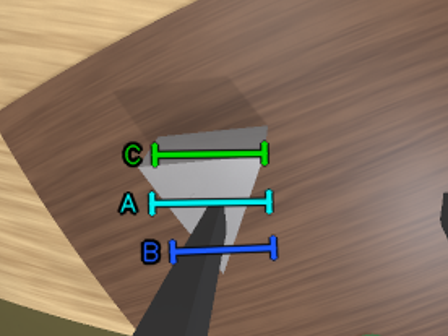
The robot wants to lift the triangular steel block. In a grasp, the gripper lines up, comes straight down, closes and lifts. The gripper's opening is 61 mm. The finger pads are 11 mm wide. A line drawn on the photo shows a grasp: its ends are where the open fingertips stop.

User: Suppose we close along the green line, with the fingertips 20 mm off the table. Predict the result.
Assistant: A finger hits the triangular steel block on the way in.
